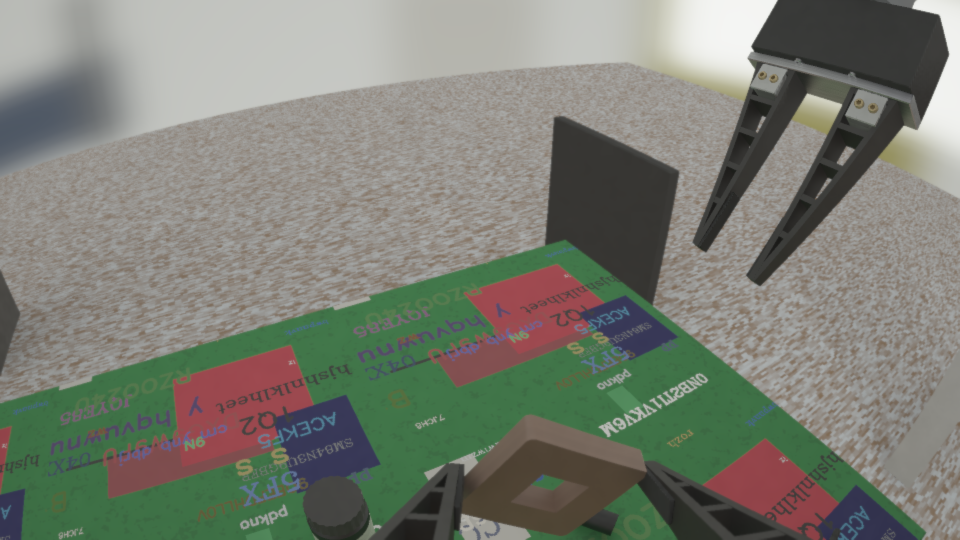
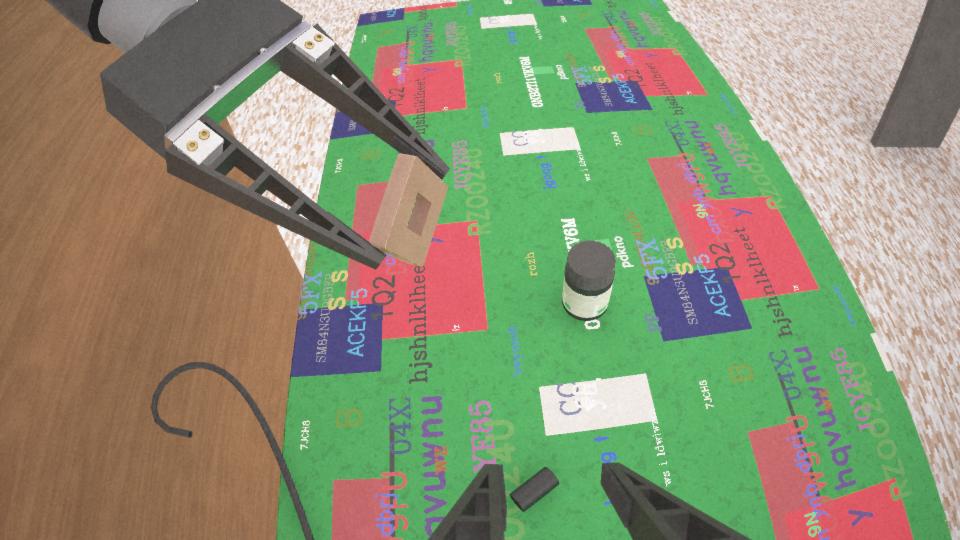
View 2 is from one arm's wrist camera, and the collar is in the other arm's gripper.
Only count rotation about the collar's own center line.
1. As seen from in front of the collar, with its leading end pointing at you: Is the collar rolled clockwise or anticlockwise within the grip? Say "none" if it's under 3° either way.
Anticlockwise

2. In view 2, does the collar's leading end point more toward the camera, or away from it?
Toward

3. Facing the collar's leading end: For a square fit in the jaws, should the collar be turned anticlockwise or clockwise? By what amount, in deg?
29° clockwise

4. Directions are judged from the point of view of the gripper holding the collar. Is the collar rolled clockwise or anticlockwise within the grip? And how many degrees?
29° clockwise
